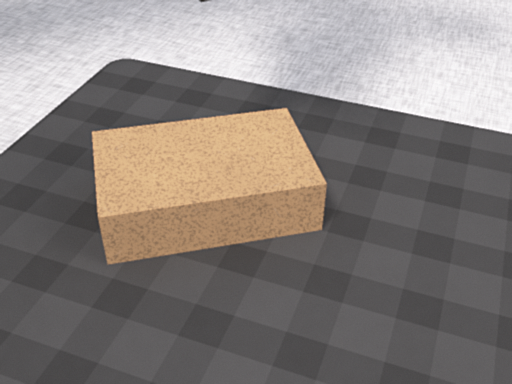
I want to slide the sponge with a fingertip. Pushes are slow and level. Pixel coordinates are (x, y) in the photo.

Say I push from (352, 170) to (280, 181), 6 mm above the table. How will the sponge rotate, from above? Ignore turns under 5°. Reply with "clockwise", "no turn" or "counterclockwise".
no turn
